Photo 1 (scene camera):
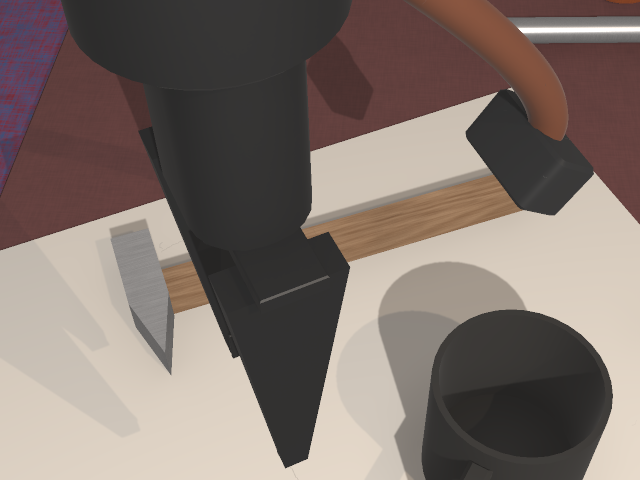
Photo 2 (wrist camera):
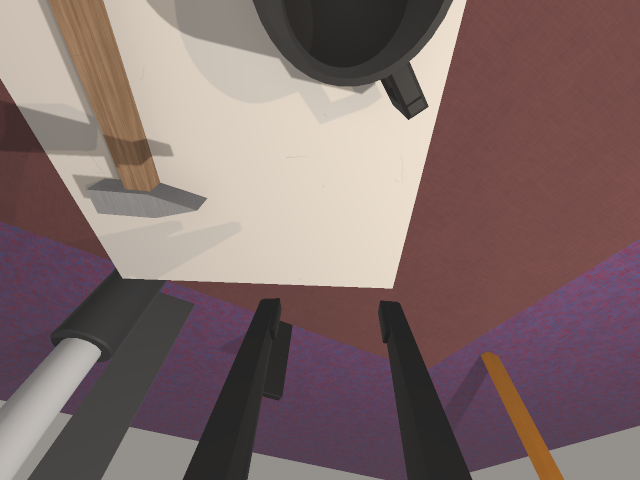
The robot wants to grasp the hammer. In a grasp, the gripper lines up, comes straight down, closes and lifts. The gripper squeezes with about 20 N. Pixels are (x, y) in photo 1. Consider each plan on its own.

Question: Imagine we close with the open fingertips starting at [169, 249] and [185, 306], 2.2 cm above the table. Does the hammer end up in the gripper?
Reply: No.

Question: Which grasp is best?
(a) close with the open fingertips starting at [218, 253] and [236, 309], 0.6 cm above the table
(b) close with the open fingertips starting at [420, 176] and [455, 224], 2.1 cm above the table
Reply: (a)

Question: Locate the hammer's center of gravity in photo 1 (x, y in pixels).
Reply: [177, 282]

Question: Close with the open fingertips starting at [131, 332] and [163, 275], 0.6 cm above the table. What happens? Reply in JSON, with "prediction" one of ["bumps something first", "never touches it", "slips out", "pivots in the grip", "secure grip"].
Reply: {"prediction": "bumps something first"}

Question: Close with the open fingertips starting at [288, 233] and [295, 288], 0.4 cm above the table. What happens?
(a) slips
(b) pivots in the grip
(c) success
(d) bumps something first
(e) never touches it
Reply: b

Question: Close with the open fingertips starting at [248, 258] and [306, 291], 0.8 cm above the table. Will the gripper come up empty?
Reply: Yes

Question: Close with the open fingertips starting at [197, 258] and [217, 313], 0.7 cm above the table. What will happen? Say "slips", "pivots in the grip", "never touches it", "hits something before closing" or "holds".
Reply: holds
